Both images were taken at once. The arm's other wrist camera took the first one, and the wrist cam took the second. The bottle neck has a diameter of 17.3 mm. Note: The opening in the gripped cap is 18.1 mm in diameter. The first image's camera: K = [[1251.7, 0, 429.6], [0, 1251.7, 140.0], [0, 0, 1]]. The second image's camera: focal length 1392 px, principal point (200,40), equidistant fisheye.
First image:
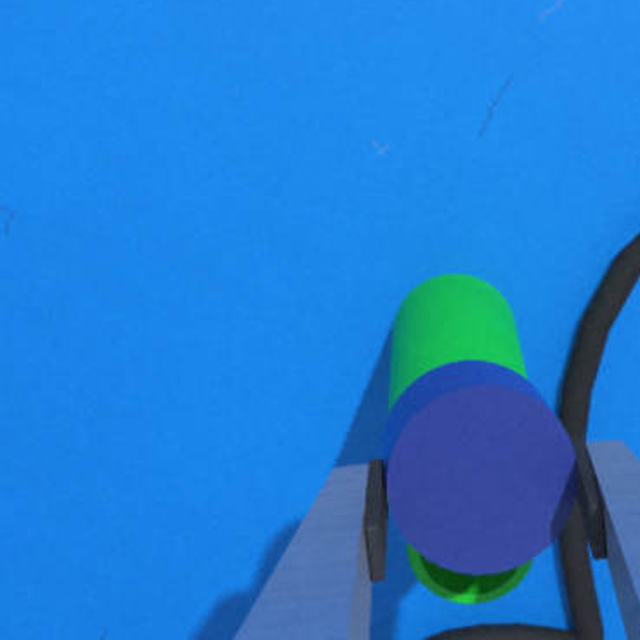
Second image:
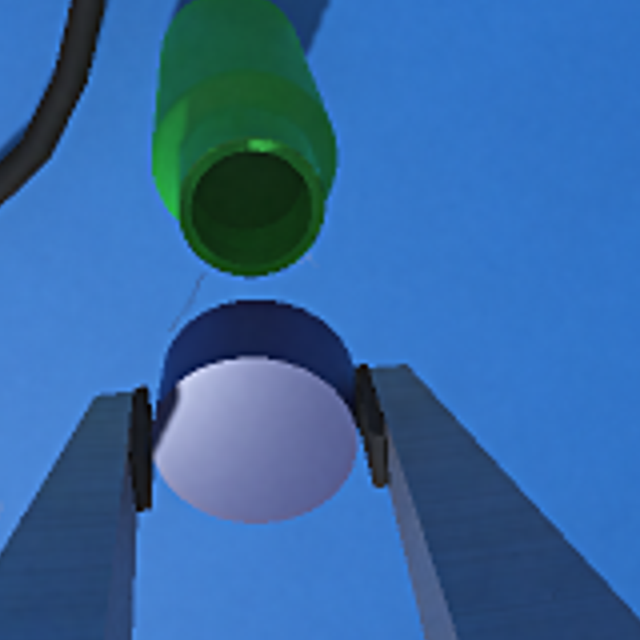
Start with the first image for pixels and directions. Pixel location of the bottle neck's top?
(471,547)
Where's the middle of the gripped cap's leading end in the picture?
(469,447)
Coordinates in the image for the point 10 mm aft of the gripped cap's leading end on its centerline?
(480,473)
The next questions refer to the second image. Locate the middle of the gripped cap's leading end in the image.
(258,380)
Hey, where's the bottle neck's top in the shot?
(251,209)
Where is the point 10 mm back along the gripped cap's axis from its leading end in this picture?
(254,430)
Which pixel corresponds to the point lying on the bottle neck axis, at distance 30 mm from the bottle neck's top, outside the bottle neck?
(265,307)
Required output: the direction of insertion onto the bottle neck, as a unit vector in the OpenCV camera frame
[-0.01, -0.20, 0.98]
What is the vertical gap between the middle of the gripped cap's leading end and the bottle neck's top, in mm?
8.1
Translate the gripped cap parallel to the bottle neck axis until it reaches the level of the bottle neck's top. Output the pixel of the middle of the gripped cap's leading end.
(255,352)
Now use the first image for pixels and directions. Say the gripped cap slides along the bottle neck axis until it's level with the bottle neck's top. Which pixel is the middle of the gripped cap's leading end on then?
(467,420)
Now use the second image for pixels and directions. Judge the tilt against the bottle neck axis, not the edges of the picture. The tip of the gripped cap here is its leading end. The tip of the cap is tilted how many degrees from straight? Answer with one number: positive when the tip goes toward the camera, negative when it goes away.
+7.4°
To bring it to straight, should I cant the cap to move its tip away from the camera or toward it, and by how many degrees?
Tip away from the camera, 7.4°
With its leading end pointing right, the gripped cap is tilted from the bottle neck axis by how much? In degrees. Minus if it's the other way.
+5.7
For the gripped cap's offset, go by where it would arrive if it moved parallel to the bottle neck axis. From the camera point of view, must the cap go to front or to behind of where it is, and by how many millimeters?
To front, 18.2 mm
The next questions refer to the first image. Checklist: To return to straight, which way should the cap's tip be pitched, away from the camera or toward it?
The tip should be pitched 7.6° toward the camera.
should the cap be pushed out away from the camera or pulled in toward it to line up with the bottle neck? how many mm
pushed out away from the camera, 18.2 mm
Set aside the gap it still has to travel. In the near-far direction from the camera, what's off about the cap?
It's too near the camera.
